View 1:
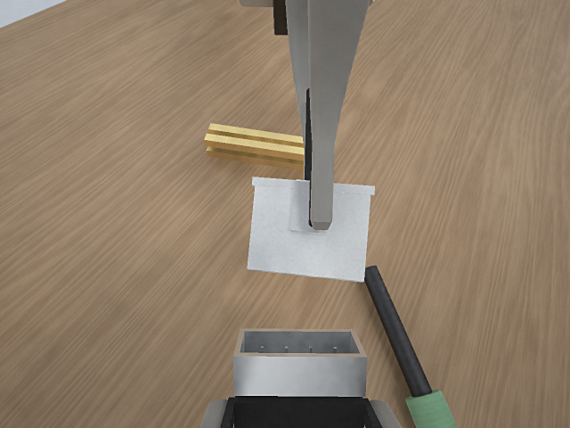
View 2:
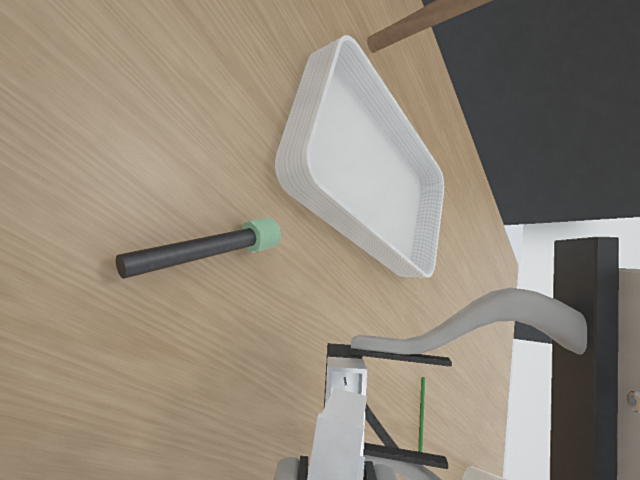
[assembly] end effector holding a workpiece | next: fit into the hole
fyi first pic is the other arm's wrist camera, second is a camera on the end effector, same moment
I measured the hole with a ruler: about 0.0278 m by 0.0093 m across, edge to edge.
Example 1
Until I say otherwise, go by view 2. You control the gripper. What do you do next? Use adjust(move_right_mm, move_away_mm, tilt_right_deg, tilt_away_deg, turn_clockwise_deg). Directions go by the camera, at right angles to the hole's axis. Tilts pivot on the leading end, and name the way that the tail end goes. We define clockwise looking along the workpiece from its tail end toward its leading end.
adjust(1.6, 1.5, 9, 6, -6)
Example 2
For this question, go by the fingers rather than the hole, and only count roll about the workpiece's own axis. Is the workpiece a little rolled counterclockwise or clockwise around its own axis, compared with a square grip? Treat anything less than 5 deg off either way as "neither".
Clockwise
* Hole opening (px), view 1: x=298, y=341
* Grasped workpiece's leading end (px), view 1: x=304, y=273
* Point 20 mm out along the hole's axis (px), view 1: x=300, y=262
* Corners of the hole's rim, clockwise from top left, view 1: x=244, y=331, x=350, y=331, x=360, y=353, x=239, y=352
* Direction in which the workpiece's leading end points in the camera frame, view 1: [-0.09, 0.99, -0.05]
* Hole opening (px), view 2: x=344, y=419
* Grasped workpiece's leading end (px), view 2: x=342, y=446
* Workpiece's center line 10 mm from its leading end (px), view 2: x=336, y=468
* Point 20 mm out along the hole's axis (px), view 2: x=350, y=460
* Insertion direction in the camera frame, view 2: [0.03, 0.06, 1.00]
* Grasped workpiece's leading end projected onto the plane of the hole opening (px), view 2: x=339, y=414
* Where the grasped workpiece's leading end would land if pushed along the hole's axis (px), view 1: x=303, y=337
